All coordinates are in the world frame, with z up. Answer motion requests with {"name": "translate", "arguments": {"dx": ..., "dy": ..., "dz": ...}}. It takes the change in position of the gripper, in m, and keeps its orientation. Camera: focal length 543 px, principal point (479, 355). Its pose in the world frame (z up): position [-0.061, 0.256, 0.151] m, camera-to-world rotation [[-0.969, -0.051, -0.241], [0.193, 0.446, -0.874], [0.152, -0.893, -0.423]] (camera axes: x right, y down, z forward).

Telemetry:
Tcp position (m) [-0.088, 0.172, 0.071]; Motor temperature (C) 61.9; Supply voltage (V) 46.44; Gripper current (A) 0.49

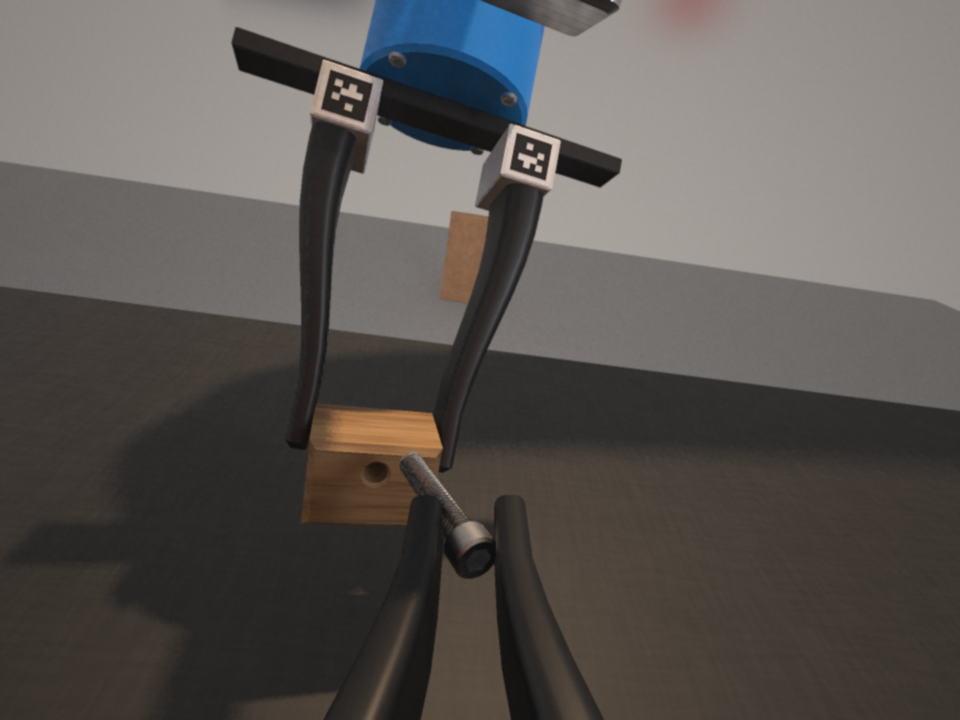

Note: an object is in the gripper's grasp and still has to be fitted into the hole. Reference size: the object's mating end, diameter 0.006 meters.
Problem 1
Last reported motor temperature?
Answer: 61.9 C

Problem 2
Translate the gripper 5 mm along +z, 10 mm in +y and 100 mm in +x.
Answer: {"name": "translate", "arguments": {"dx": 0.100, "dy": 0.010, "dz": 0.005}}

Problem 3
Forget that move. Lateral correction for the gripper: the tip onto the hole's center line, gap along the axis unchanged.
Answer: {"name": "translate", "arguments": {"dx": 0.007, "dy": 0.001, "dz": -0.010}}
